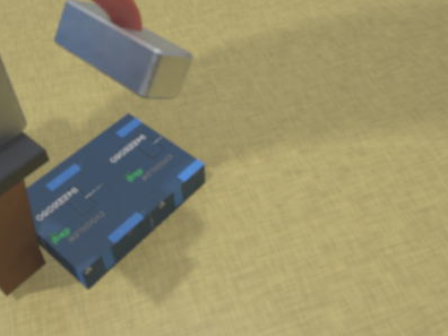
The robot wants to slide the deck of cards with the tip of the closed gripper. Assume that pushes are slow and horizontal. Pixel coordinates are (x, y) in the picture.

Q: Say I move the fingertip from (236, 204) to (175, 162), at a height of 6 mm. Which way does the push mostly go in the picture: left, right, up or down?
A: left

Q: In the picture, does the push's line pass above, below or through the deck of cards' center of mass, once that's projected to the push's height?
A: Above it

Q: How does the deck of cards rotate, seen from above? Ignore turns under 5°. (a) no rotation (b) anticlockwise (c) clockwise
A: b
